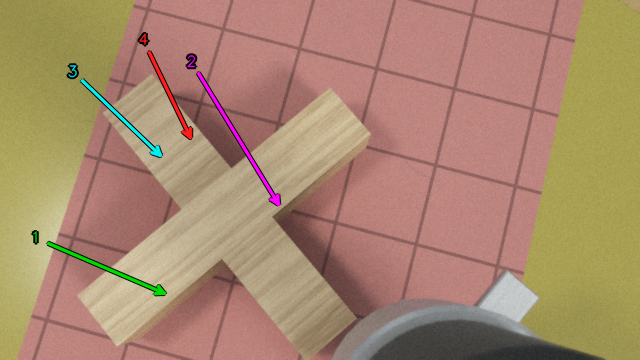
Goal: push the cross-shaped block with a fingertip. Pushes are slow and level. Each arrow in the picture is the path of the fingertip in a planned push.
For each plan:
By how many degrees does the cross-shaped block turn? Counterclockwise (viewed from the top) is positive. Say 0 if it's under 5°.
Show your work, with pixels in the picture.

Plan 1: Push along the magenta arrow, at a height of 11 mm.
Center of mass: (232, 216)
Path: (198, 73) to (278, 203)
Looking along the push, its line passes 20 mm left of the center of mass.
Pushing on the left turns it clockwise.
Answer: -15
